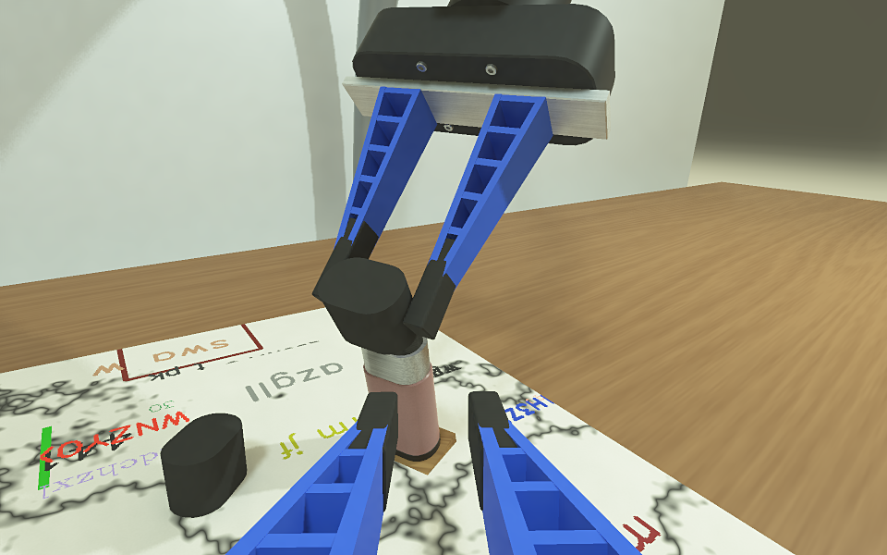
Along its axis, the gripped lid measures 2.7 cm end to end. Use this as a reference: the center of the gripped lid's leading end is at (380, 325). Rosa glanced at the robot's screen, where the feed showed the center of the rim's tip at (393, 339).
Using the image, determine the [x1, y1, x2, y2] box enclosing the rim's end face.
[359, 322, 427, 358]
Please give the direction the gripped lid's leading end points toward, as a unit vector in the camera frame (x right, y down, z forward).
[0.18, 0.67, 0.72]
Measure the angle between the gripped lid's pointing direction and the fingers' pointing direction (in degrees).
71.8
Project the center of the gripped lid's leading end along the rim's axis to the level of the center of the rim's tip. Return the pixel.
(384, 352)
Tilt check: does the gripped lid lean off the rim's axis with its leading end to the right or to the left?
right
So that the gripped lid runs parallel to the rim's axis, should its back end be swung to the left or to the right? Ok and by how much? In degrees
9.8 degrees right
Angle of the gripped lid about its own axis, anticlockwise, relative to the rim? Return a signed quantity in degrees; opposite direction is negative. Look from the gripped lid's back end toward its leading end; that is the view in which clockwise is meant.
0.0
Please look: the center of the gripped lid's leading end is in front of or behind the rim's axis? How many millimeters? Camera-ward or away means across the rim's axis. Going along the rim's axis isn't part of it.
7.9 mm in front
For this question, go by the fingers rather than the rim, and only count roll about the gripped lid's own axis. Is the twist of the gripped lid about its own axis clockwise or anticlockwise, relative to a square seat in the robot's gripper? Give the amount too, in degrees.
0.0 degrees
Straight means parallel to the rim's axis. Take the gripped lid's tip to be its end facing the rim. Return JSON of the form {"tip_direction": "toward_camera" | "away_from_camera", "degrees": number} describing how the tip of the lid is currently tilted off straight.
{"tip_direction": "away_from_camera", "degrees": 15.1}
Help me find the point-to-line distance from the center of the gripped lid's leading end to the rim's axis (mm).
9.1
